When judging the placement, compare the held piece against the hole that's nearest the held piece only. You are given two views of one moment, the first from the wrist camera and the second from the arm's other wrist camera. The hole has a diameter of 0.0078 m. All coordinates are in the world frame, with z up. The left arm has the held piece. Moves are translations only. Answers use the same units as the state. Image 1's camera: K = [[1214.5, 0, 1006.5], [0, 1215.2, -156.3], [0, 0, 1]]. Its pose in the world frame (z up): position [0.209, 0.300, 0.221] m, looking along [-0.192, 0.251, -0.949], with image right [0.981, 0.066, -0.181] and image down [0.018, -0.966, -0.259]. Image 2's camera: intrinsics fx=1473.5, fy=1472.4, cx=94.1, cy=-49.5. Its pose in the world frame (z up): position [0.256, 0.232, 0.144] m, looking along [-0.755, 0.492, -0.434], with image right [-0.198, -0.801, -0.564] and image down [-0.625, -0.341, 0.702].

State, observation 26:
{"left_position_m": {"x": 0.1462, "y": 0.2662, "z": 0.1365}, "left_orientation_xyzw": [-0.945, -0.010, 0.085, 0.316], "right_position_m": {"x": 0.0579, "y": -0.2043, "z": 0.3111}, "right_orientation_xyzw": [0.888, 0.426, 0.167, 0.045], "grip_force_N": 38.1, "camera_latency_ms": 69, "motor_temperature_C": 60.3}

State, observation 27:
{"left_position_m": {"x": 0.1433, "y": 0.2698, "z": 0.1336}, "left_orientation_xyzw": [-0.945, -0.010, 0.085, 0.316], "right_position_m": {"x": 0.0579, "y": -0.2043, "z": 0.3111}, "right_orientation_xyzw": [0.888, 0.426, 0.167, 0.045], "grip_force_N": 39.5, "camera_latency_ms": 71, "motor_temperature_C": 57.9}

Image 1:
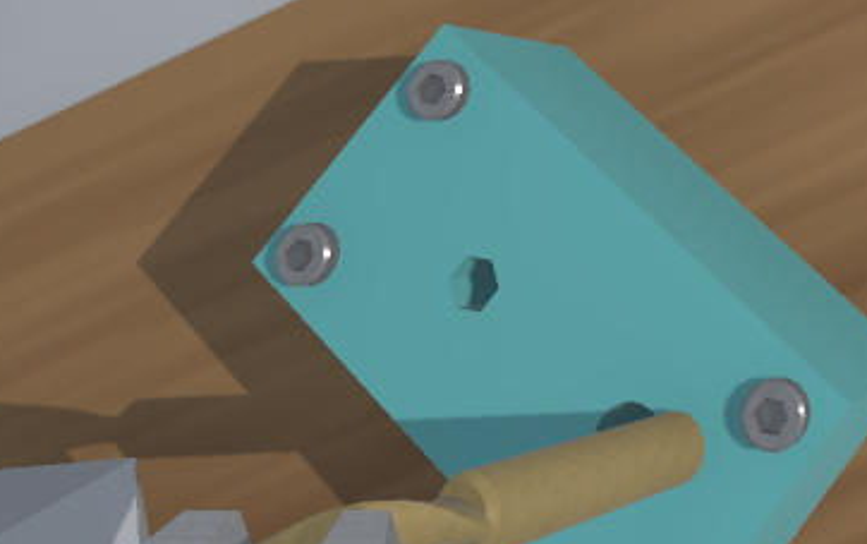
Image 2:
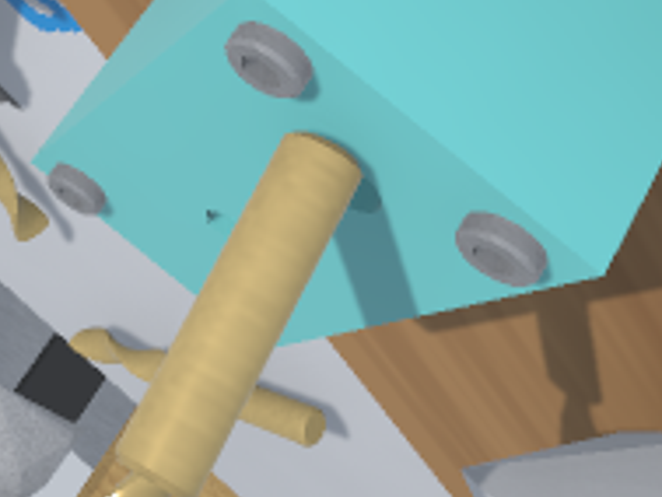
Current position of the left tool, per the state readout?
{"x": 0.1433, "y": 0.2698, "z": 0.1336}
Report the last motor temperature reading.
57.9 C
